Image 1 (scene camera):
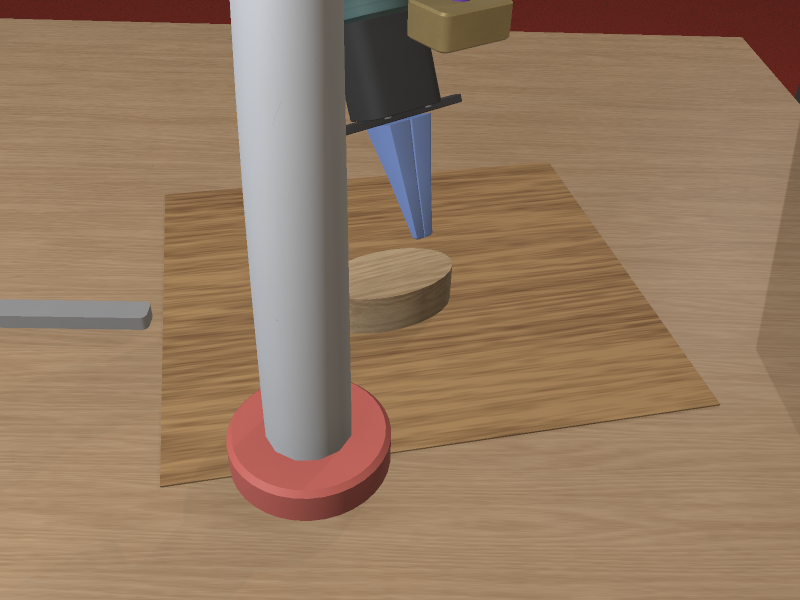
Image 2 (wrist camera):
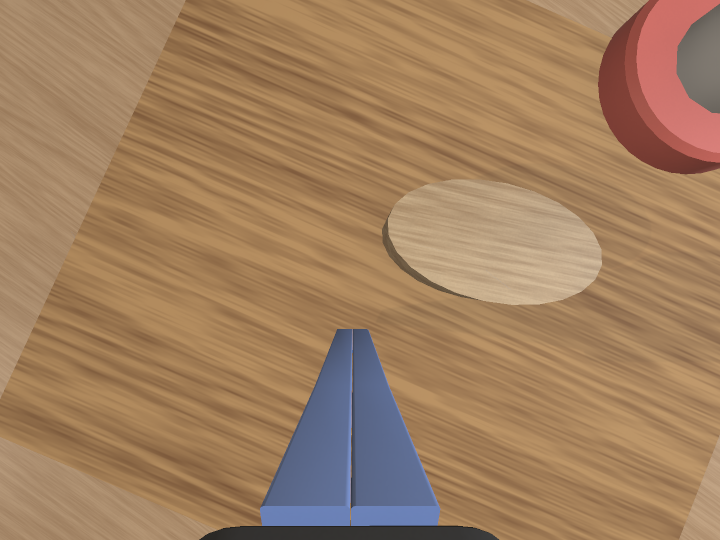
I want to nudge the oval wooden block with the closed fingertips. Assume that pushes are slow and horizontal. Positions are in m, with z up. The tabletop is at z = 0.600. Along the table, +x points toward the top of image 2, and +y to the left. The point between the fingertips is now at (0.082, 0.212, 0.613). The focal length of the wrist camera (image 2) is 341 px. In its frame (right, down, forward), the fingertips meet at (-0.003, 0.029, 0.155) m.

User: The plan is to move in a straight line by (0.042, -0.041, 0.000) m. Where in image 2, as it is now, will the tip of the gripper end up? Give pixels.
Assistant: (442, 240)

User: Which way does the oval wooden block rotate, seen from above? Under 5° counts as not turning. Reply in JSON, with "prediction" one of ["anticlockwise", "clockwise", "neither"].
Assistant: {"prediction": "clockwise"}
